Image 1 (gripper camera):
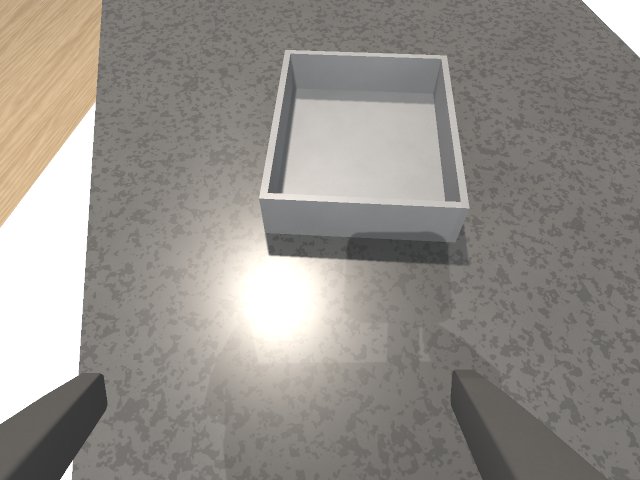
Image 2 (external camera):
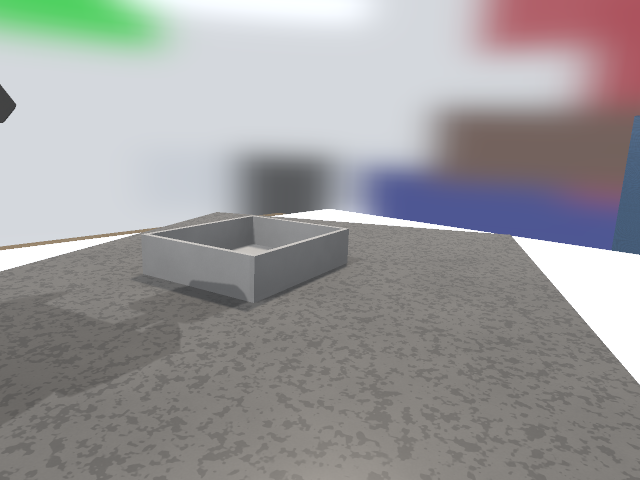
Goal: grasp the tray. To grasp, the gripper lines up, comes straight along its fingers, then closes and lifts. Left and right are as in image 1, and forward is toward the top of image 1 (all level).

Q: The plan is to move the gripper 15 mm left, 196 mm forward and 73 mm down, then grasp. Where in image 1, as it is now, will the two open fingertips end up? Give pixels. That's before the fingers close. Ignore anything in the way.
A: [210, 99] and [347, 98]

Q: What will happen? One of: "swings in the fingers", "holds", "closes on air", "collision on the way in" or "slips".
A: closes on air

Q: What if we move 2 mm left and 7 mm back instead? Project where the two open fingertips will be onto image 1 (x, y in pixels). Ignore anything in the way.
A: [90, 421] and [449, 418]

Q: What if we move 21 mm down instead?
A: [134, 412] and [434, 409]
